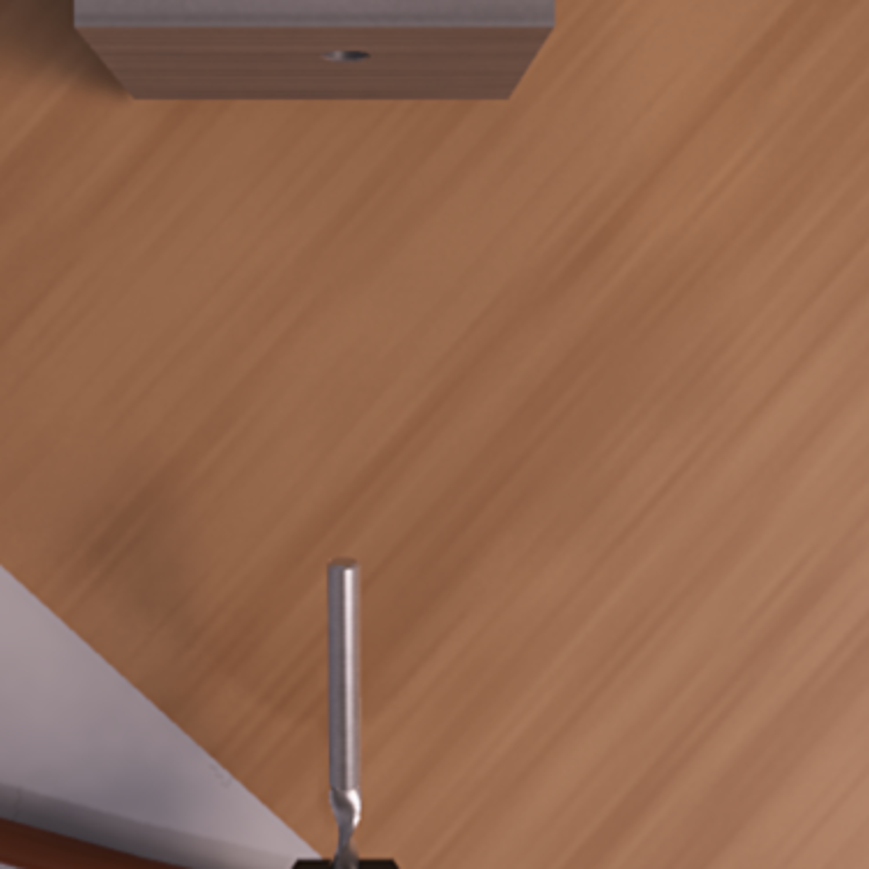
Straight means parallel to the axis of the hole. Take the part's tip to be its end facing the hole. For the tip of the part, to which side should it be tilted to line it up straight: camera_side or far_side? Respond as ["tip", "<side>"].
["tip", "far_side"]
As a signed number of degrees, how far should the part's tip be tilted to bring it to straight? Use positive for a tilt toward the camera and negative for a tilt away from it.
-10°
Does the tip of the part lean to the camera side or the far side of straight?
It leans to the camera side, by 10°.
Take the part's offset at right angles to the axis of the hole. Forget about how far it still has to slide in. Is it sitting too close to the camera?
Yes
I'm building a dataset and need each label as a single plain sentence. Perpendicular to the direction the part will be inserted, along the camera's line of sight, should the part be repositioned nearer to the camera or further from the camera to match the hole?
It should be repositioned further from the camera.
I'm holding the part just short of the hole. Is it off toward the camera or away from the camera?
It's off toward the camera.
